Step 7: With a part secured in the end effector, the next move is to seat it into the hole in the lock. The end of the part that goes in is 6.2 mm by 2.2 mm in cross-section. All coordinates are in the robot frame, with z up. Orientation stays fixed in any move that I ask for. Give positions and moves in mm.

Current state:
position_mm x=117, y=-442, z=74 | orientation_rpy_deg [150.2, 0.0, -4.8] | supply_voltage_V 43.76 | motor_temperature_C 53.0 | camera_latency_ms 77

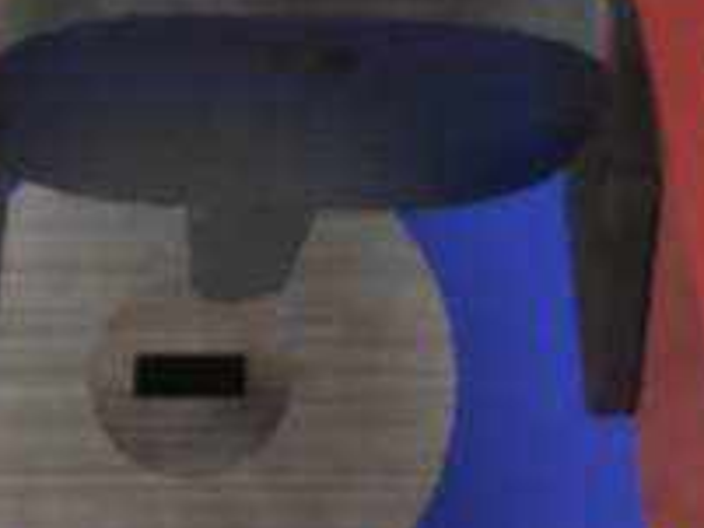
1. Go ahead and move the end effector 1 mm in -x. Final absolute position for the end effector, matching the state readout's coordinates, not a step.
x=116, y=-442, z=74
